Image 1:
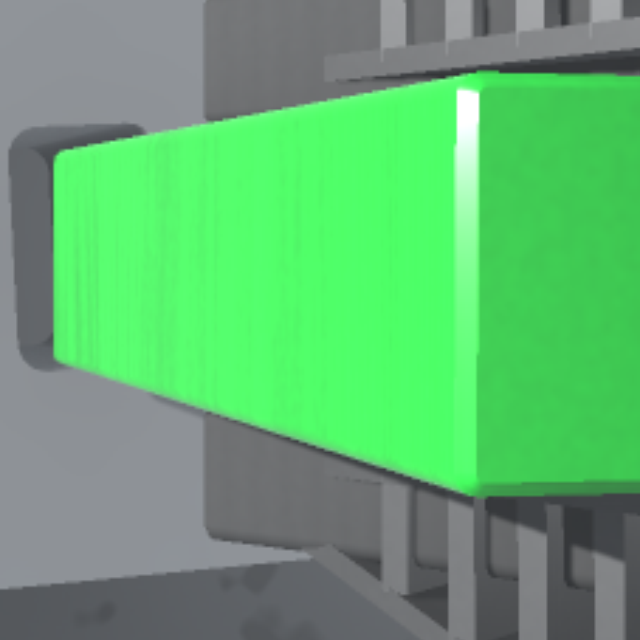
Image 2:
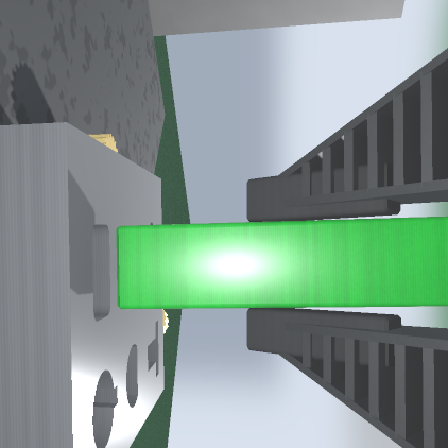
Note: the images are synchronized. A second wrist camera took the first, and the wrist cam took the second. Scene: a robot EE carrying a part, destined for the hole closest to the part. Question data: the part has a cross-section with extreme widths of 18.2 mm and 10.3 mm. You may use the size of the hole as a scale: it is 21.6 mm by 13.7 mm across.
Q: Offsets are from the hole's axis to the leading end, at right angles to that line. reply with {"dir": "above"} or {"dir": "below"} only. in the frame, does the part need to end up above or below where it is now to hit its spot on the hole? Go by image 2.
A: {"dir": "below"}

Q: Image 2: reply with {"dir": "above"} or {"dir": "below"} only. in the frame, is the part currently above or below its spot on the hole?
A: {"dir": "above"}

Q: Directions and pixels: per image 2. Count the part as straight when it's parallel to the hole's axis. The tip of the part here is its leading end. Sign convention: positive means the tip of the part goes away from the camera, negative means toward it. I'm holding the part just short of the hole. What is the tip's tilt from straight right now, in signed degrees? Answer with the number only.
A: -2
